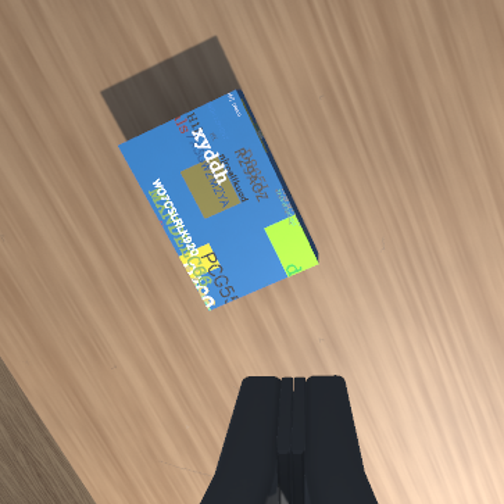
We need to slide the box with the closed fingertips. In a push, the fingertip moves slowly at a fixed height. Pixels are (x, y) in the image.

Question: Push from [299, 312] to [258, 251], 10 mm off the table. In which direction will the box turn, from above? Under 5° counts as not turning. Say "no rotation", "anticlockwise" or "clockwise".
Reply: no rotation
